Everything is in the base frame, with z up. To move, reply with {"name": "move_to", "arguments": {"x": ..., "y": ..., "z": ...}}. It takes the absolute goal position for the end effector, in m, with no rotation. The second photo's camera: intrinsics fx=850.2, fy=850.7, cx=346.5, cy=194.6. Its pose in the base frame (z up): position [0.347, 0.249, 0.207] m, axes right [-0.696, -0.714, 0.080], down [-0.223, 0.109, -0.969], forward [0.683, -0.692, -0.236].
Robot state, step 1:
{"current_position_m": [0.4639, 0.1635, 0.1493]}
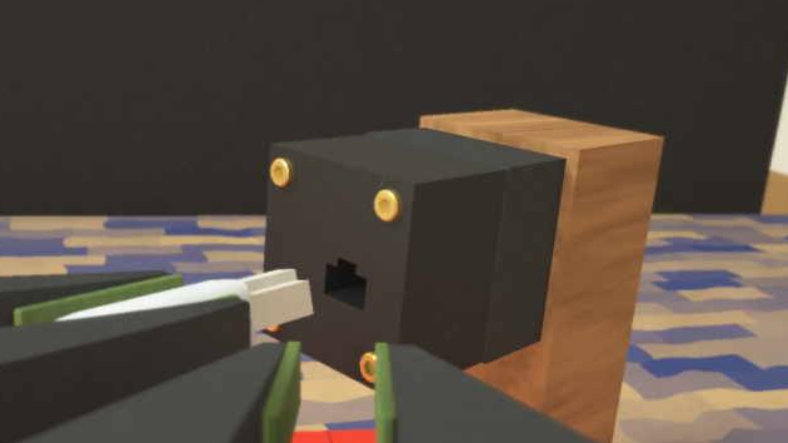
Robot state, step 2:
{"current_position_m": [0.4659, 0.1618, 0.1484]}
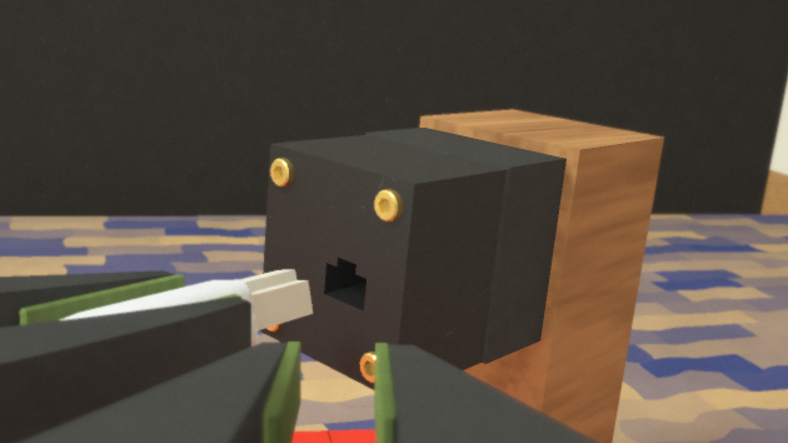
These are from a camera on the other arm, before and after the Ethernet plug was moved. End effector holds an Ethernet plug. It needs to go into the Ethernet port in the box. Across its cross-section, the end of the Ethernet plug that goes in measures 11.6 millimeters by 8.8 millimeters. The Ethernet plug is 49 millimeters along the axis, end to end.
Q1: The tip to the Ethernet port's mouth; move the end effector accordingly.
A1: {"name": "move_to", "arguments": {"x": 0.4672, "y": 0.1456, "z": 0.1470}}

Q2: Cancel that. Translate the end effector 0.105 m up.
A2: {"name": "move_to", "arguments": {"x": 0.4659, "y": 0.1618, "z": 0.2534}}

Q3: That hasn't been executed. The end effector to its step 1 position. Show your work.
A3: Now at [0.4659, 0.1618, 0.1484]
Move by [-0.0020, 0.0017, 0.0009]
x: 0.4659 - 0.0020 = 0.4639
y: 0.1618 + 0.0017 = 0.1635
z: 0.1484 + 0.0009 = 0.1493
Answer: {"name": "move_to", "arguments": {"x": 0.4639, "y": 0.1635, "z": 0.1493}}
